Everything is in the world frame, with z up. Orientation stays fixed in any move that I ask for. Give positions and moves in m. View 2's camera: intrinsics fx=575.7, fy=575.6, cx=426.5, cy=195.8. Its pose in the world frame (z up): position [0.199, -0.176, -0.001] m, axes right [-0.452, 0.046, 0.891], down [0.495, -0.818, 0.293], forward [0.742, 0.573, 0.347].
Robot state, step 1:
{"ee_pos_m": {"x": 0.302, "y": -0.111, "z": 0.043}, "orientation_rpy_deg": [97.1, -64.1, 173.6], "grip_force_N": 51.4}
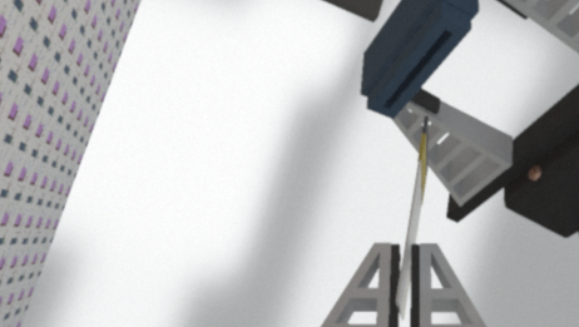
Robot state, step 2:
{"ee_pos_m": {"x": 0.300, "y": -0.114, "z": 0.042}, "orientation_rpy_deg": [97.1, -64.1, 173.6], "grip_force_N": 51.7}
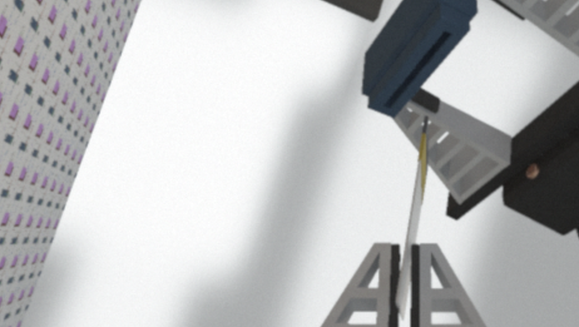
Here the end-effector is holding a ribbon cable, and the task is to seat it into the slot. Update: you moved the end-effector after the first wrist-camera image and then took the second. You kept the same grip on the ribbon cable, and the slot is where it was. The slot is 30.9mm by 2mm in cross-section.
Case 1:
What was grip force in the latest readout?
51.7 N

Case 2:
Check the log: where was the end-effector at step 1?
{"x": 0.302, "y": -0.111, "z": 0.043}

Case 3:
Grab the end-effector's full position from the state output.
{"x": 0.300, "y": -0.114, "z": 0.042}
